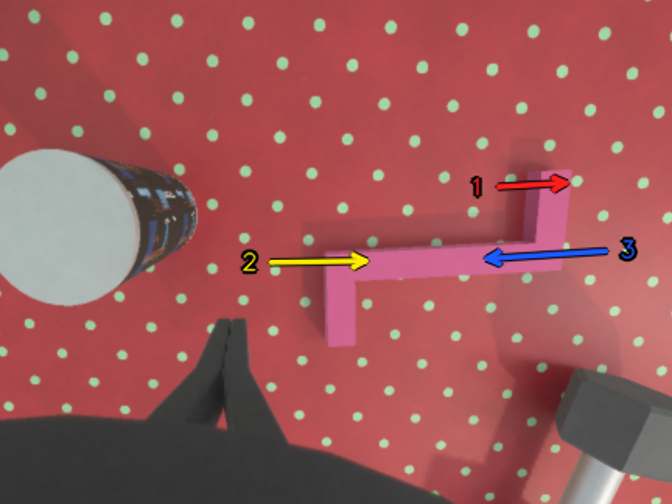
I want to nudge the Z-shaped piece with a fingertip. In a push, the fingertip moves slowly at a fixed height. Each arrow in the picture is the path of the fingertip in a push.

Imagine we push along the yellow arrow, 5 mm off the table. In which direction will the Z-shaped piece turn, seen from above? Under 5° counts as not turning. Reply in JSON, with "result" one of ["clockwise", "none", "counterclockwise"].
{"result": "none"}
